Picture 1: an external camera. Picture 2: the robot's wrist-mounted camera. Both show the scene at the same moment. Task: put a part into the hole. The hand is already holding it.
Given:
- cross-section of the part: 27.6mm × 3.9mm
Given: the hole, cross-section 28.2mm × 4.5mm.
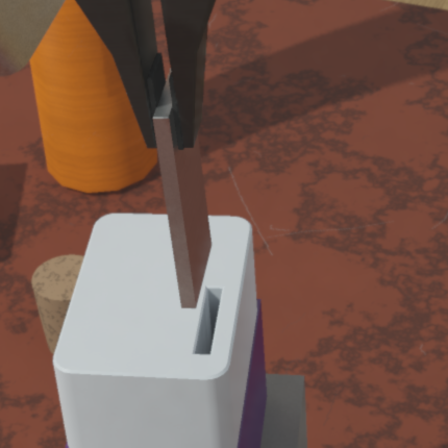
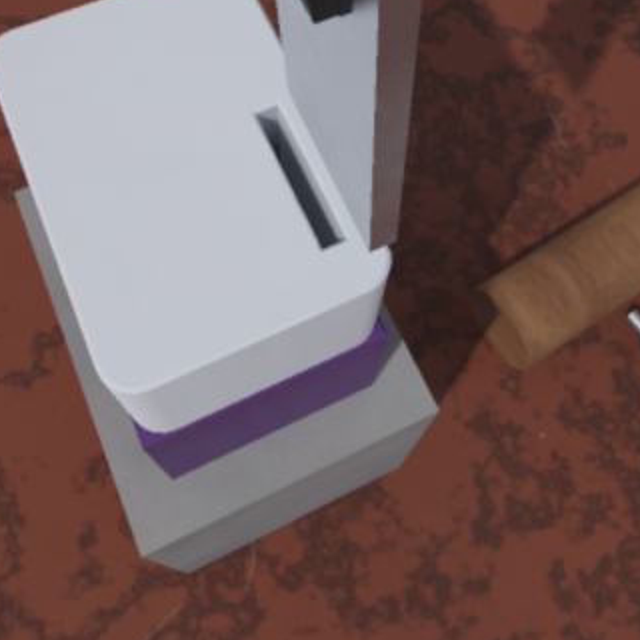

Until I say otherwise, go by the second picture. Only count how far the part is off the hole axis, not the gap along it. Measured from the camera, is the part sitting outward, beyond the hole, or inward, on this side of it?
Inward
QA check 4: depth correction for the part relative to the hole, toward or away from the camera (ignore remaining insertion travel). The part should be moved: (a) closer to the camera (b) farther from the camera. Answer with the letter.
b
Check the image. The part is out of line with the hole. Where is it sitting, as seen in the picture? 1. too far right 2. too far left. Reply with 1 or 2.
1
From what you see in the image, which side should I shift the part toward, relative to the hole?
The left
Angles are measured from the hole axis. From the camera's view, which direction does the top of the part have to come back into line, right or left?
Right
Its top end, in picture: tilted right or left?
left
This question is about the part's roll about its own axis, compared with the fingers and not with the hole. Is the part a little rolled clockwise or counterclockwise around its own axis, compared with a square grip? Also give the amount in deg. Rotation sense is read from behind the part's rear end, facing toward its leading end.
0 deg
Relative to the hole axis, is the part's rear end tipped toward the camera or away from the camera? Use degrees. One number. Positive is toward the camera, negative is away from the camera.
-1
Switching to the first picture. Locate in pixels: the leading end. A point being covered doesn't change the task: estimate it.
(197, 276)
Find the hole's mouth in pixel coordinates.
(208, 319)
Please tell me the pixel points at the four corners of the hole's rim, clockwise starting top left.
(207, 286), (222, 287), (210, 353), (194, 352)
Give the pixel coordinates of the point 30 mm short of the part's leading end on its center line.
(184, 183)
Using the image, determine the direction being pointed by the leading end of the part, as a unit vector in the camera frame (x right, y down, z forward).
[0.13, 0.85, 0.52]
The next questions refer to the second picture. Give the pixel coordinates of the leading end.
(339, 163)
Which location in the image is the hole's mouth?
(299, 173)
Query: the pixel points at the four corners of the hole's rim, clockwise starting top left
(254, 112), (277, 102), (347, 238), (322, 248)
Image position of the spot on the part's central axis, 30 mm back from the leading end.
(335, 35)
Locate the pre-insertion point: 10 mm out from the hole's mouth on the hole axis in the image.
(299, 145)
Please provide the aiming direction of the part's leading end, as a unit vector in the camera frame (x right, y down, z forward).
[0.02, 0.46, 0.89]
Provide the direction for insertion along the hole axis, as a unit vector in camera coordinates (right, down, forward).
[-0.04, 0.45, 0.89]
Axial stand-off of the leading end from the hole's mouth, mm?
26.7 mm
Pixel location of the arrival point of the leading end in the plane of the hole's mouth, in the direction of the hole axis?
(332, 235)
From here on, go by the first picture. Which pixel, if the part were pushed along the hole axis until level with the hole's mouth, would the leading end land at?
(204, 349)
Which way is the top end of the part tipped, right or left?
It's tipped left.
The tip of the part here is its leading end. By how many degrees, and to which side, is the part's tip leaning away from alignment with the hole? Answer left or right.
2 degrees, right
